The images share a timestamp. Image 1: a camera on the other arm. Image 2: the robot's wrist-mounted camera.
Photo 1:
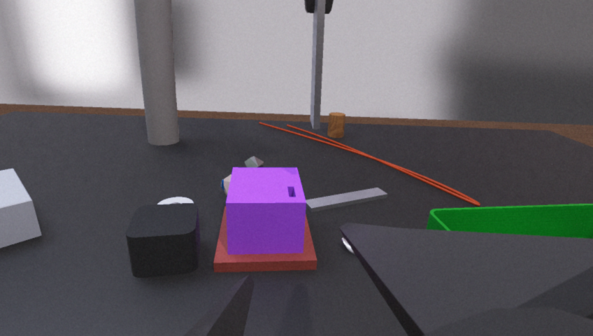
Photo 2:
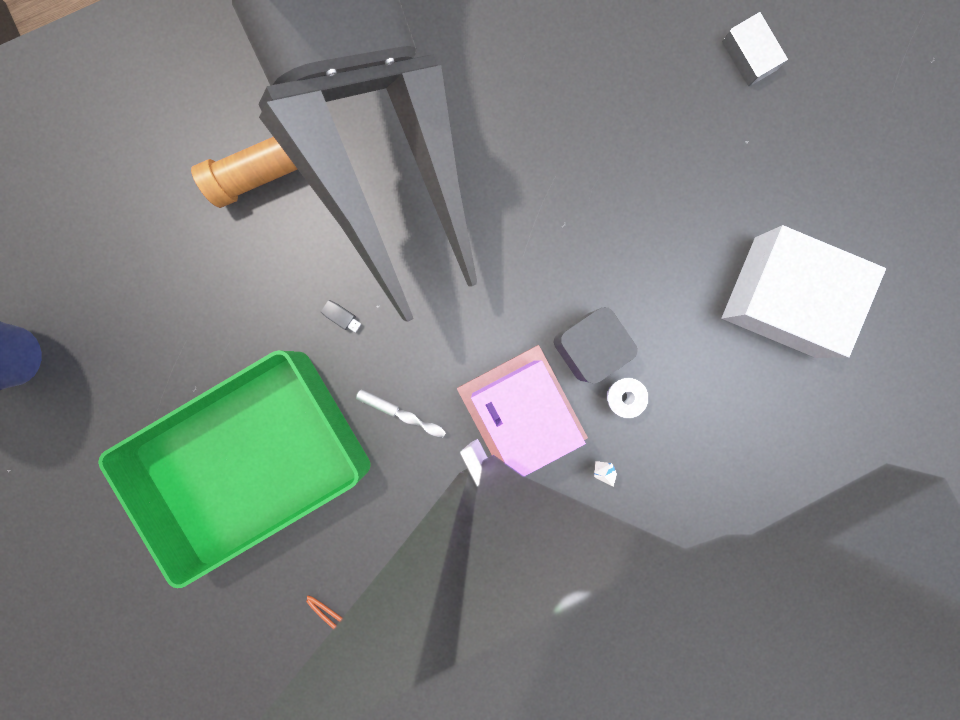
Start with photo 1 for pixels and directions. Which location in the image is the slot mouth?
(291, 191)
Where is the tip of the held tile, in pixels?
(314, 124)
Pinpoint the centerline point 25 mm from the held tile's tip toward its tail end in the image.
(316, 89)
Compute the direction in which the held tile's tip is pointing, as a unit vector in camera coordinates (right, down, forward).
[-0.01, 0.86, 0.51]
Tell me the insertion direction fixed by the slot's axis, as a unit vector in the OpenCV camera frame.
[-0.04, 0.93, 0.37]
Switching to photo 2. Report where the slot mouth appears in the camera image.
(494, 414)
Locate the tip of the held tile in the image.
(481, 453)
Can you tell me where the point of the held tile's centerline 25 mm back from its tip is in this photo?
(480, 457)
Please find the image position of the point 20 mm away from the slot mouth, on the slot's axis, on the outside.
(495, 418)
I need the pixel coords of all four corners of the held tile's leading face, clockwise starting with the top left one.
(470, 442), (477, 438), (491, 465), (484, 469)
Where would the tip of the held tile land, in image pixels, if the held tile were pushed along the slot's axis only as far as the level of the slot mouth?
(480, 438)
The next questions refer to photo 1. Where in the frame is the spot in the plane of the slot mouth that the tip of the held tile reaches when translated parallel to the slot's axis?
(310, 185)
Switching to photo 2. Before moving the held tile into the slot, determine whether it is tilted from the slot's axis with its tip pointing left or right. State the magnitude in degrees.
1° right
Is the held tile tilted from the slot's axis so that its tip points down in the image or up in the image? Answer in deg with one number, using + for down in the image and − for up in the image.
9
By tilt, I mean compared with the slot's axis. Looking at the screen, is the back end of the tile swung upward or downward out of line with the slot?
upward
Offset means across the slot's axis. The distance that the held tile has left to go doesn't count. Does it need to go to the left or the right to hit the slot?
right
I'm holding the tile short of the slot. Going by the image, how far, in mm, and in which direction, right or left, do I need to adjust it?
8.7 mm, right
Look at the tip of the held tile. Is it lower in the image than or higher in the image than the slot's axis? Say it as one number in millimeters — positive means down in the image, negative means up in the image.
15.8
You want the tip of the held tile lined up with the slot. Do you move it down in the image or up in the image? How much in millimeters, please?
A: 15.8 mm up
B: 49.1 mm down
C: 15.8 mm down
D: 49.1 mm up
A
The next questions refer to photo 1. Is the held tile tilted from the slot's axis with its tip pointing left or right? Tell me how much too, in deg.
2° right
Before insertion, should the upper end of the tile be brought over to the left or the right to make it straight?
right
